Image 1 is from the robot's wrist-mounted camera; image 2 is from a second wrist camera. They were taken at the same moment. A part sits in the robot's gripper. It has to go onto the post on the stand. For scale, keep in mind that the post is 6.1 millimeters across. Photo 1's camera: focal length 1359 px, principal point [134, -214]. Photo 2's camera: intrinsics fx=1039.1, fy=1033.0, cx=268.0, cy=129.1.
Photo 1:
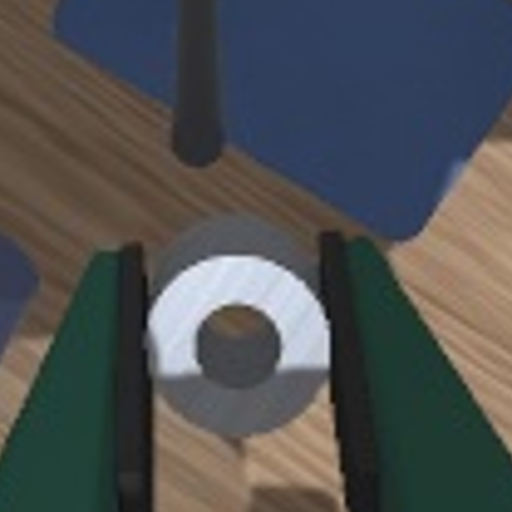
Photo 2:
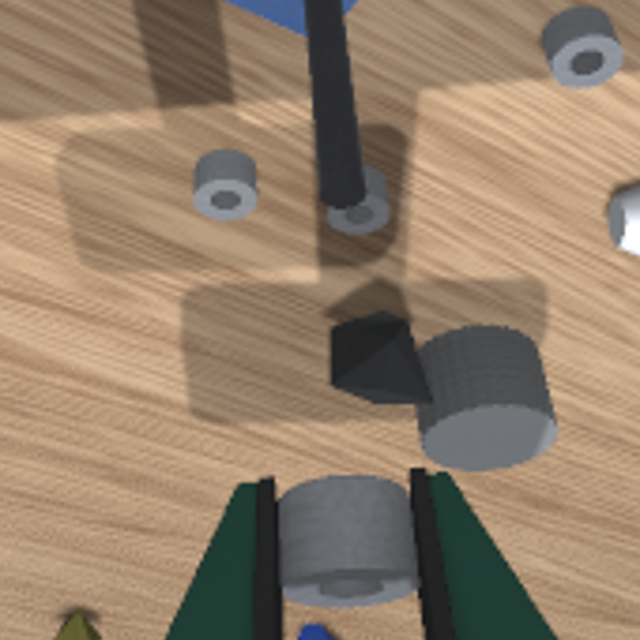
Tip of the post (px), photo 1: [197, 141]
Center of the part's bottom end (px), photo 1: [234, 296]
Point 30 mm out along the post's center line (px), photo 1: [197, 274]
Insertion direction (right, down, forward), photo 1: [0.05, -0.13, 0.99]
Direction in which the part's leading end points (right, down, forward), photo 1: [0.05, -0.03, 1.00]
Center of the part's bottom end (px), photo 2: [343, 497]
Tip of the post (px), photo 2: [343, 194]
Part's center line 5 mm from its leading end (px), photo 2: [347, 546]
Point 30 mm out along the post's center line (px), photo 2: [364, 400]
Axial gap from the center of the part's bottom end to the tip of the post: 39.6 mm
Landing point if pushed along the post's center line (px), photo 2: [319, 210]
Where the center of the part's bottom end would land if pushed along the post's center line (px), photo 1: [225, 114]

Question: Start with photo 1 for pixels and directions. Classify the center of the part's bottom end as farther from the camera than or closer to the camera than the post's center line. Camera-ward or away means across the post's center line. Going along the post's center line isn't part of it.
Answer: Closer

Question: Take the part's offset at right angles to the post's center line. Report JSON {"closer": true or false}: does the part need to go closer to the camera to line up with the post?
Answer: {"closer": false}

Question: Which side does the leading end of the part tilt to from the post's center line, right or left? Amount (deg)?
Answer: 0°

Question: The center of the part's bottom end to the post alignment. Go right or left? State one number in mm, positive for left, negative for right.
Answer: +3.1

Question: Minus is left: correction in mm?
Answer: -3.1 mm

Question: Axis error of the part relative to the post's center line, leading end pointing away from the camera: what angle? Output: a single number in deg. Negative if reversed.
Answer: +6

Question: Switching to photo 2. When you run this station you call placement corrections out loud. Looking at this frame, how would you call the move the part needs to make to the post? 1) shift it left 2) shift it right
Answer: 2

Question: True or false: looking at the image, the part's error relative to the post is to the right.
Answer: False

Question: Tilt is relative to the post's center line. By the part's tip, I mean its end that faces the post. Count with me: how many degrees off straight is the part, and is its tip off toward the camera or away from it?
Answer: 6 degrees, toward the camera.

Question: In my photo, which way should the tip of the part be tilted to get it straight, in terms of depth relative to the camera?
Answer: Away from the camera
